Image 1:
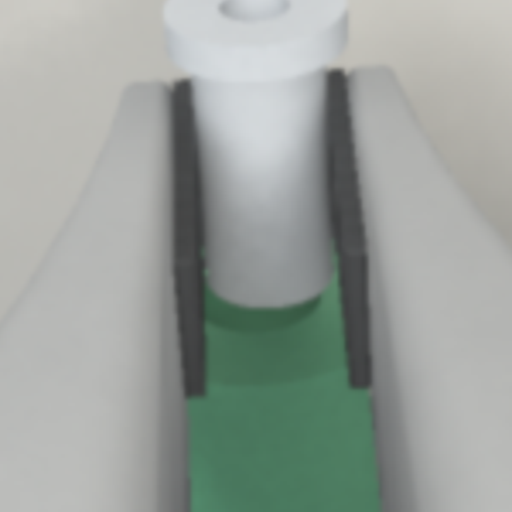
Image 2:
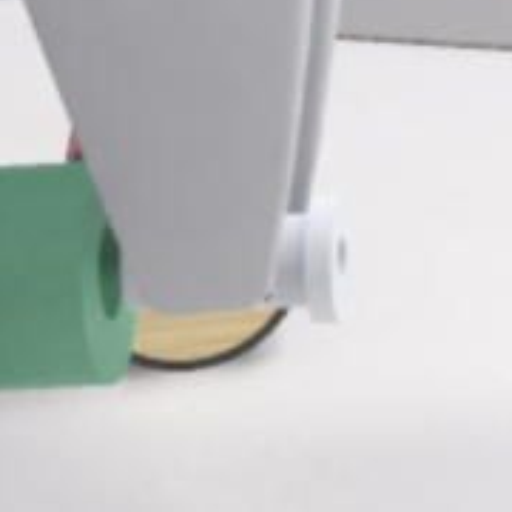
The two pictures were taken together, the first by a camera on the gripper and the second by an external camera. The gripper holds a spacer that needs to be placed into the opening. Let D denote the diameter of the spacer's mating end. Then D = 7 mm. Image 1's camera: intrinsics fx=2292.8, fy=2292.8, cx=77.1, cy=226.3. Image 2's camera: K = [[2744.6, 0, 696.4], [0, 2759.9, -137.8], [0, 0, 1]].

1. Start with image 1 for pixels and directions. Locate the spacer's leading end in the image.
x=269, y=273
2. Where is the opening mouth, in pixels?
x=256, y=295
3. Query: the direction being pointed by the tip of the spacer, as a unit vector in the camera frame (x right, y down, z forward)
[0.09, 0.86, 0.50]
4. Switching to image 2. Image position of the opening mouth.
x=110, y=272
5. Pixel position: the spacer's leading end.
x=131, y=263
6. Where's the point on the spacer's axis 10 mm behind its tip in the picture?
x=262, y=261
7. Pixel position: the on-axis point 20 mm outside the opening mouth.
x=369, y=259
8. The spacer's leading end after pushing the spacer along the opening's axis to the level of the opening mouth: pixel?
x=107, y=264
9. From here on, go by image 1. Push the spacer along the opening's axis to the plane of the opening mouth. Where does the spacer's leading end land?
x=271, y=302
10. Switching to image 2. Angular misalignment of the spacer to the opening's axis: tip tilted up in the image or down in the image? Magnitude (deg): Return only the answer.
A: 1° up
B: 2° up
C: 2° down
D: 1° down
B
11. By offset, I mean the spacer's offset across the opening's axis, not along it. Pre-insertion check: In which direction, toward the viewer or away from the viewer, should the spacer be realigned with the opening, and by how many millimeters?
Away from the viewer, 1.0 mm
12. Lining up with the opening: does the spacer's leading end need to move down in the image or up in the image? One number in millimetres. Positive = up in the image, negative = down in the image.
-0.6
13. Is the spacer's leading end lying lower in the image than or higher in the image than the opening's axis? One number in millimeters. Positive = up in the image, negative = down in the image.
0.6
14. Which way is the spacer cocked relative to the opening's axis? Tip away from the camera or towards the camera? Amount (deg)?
0°
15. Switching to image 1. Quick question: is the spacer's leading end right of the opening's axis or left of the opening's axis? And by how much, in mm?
0.8 mm right
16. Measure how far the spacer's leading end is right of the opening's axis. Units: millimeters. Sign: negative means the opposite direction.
0.8
